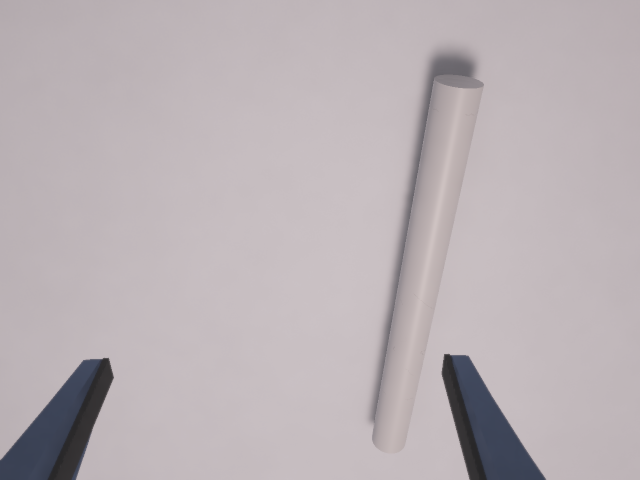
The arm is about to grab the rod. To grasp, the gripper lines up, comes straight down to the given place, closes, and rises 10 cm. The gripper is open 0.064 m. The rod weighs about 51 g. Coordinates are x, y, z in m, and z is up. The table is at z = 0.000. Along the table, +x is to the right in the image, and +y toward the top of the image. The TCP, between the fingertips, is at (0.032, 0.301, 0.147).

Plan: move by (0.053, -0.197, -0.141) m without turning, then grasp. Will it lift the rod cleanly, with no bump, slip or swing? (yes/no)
no

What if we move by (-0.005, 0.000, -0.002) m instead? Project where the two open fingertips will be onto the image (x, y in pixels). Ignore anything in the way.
(89, 359) and (414, 355)

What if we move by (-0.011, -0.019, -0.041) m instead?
(128, 314) and (365, 311)

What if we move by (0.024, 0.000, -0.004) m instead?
(237, 353) and (557, 349)

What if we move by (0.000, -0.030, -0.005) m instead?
(142, 450) and (424, 446)

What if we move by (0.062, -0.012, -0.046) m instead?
(397, 282) and (631, 279)
